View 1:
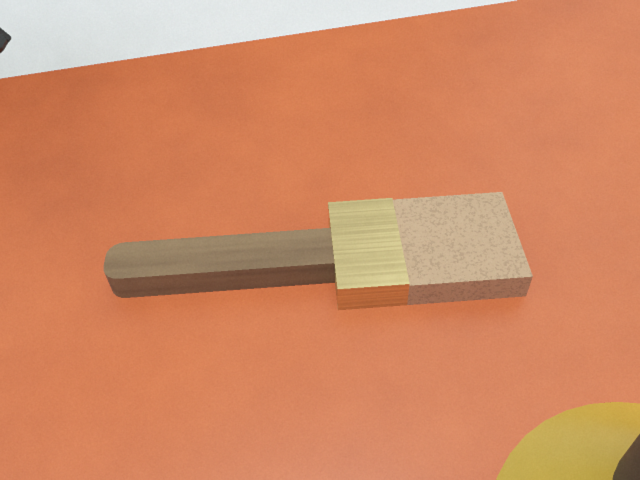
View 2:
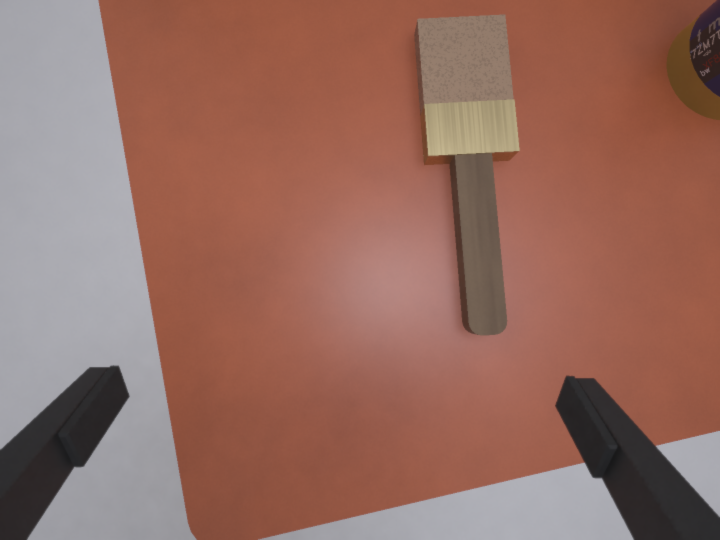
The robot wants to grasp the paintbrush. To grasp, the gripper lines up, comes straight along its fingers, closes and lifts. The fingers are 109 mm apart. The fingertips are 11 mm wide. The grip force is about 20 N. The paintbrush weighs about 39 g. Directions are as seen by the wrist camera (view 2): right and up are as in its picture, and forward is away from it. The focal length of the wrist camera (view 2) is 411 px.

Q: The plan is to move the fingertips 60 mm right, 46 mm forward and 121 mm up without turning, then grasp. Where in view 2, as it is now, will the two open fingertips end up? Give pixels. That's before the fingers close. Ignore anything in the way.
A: (363, 10) and (664, 18)

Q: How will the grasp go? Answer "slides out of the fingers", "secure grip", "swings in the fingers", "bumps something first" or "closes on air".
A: closes on air
